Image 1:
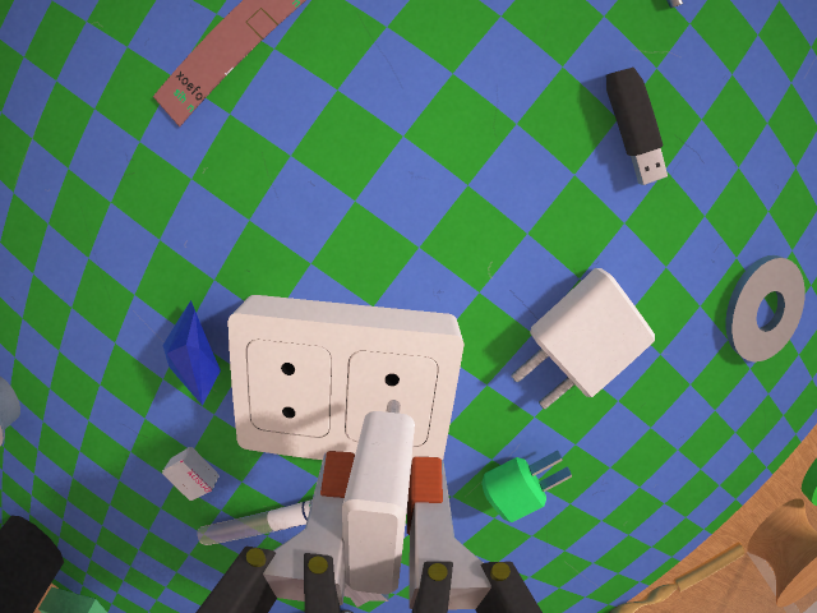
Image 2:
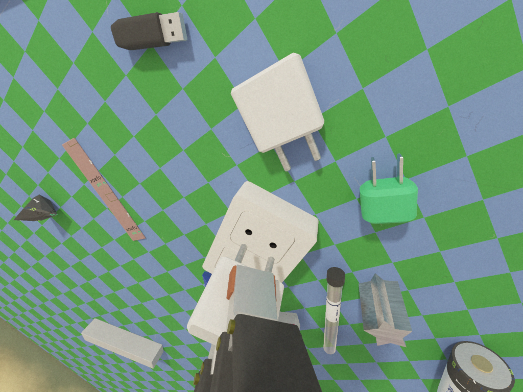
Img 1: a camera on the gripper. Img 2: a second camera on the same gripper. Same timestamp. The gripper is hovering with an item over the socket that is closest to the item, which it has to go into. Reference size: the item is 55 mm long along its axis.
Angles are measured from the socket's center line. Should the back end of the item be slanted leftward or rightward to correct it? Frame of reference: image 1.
It should be slanted rightward.
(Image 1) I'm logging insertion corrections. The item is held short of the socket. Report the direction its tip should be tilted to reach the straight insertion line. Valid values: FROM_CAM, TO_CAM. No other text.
FROM_CAM
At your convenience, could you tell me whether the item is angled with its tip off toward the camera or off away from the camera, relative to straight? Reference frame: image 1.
Toward
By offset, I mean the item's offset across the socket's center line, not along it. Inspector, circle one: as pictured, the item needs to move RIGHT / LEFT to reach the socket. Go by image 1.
Left
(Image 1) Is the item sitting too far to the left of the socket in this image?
No
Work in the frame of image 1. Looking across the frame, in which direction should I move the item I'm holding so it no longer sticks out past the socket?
To the left.
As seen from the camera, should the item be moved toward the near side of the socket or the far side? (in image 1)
near
